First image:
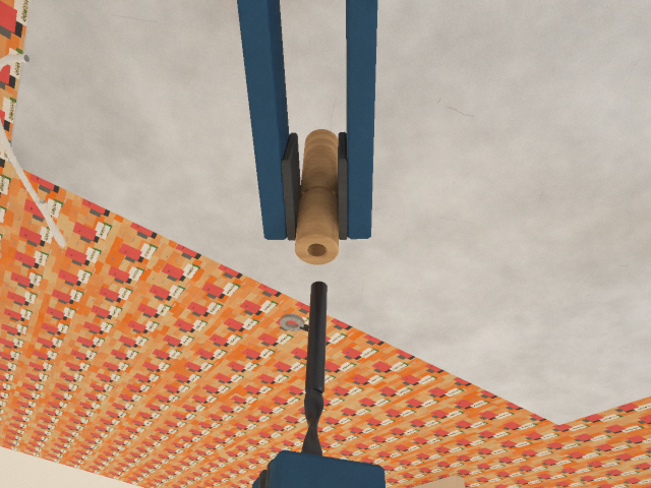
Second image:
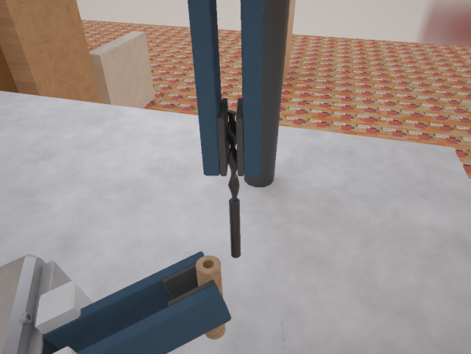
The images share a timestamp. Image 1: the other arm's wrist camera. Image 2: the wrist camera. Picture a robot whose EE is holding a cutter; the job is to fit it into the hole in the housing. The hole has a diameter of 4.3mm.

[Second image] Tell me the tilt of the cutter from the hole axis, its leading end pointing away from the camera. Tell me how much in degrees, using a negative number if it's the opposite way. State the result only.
0.0

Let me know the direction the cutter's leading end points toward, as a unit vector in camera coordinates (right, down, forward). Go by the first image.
[0.02, -0.72, 0.69]

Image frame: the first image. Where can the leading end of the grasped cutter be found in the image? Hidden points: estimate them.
[319, 285]

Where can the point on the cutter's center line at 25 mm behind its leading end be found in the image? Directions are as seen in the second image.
[234, 205]

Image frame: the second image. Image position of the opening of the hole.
[208, 263]

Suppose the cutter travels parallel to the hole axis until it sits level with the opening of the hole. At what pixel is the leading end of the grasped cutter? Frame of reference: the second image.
[236, 255]

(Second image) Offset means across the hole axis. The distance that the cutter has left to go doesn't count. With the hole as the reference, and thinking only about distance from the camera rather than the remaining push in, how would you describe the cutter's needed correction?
Closer to the camera

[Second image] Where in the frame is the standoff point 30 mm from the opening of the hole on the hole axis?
[201, 202]

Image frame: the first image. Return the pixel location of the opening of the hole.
[316, 251]

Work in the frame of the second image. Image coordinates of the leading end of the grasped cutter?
[235, 255]

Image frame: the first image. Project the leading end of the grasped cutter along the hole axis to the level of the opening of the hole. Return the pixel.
[319, 284]

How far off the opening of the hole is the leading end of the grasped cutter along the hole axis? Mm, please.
0.2 mm

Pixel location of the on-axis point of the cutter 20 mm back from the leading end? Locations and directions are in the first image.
[316, 358]

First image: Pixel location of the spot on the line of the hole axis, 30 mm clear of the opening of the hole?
[310, 372]

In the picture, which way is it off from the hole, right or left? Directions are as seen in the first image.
right

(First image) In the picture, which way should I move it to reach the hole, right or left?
left
